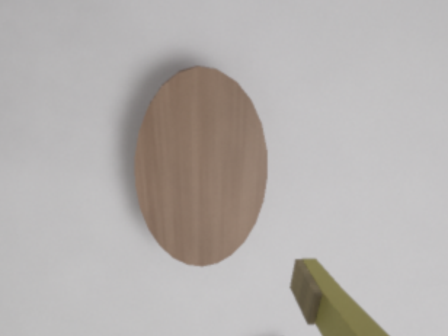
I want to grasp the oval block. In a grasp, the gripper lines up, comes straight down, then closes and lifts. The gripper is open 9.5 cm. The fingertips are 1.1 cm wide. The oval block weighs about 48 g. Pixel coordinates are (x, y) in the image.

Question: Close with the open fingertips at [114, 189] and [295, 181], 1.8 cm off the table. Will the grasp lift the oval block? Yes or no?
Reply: No
